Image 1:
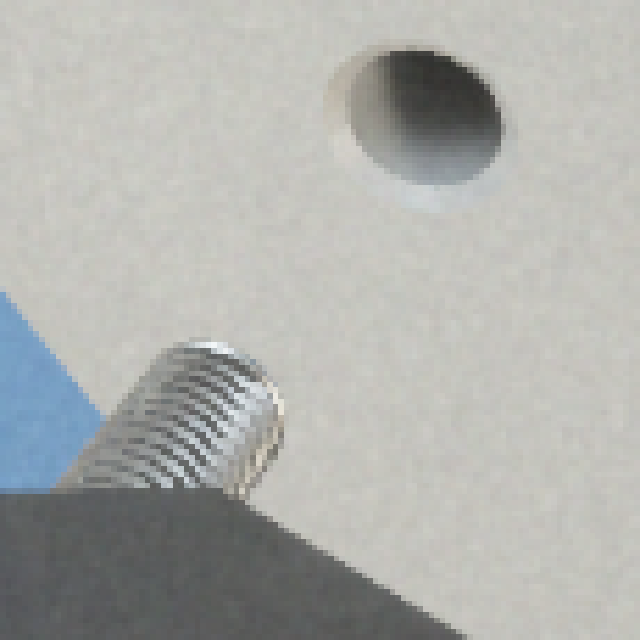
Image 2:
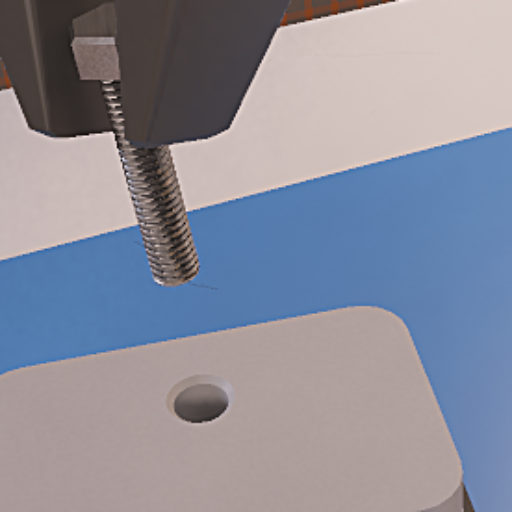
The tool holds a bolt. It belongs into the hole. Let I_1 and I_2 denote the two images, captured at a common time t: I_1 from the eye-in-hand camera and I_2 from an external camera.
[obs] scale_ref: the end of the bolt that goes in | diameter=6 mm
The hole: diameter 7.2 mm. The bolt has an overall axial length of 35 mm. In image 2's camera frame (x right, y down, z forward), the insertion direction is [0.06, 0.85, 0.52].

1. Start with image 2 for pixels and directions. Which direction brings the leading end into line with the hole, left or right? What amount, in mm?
0.8 mm right
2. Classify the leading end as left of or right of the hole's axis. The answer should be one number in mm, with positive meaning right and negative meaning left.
-0.8
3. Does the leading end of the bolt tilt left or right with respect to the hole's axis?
right
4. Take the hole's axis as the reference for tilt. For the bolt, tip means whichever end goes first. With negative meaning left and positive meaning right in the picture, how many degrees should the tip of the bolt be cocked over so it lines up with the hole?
-6°
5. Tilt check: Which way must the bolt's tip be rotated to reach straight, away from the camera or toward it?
The tip must be rotated 4° away from the camera.
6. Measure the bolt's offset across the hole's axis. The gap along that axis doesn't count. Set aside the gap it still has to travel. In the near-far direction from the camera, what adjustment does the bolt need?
Move it farther from the camera.
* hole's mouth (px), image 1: (418, 127)
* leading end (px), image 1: (216, 404)
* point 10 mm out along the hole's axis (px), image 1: (353, 242)
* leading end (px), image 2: (177, 273)
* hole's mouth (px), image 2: (200, 398)
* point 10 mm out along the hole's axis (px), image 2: (192, 339)
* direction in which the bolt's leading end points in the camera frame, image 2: [0.18, 0.87, 0.47]
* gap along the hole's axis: 22.2 mm
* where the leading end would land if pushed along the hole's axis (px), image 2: (195, 408)
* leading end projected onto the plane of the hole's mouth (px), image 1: (378, 127)
